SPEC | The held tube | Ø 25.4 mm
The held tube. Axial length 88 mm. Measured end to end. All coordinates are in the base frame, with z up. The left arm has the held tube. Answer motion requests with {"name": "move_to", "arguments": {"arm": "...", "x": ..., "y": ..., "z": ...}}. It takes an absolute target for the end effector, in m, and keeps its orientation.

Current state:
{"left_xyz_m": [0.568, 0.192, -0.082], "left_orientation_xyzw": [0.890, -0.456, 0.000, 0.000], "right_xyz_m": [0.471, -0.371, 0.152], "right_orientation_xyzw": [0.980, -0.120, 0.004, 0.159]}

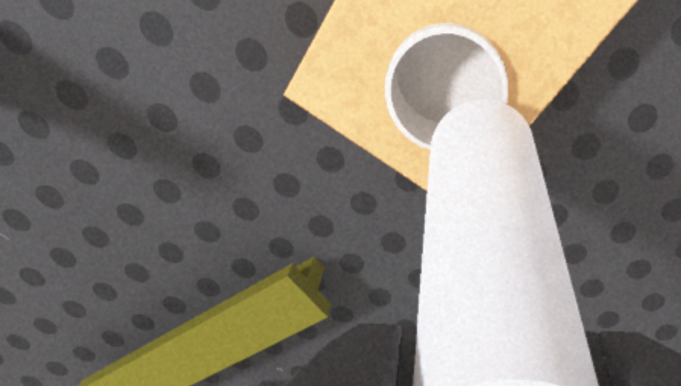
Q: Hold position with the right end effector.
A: {"name": "move_to", "arguments": {"arm": "right", "x": 0.471, "y": -0.371, "z": 0.152}}
